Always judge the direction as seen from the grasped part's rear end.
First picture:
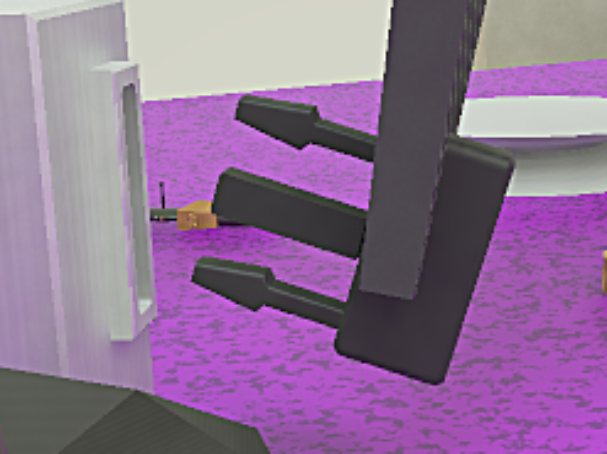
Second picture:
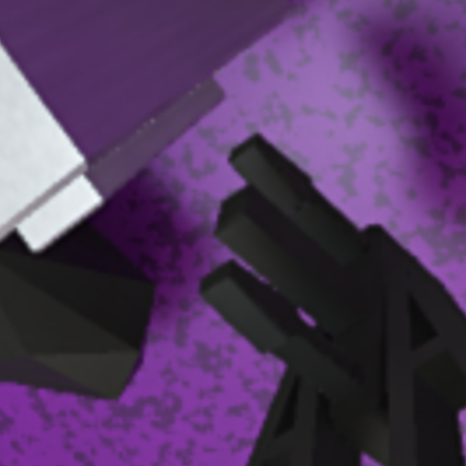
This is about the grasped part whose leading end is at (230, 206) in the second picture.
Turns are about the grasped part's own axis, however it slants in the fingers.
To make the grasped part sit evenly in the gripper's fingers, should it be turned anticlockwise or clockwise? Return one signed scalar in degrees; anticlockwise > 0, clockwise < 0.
-7.8
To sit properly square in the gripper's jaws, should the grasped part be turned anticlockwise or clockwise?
Clockwise
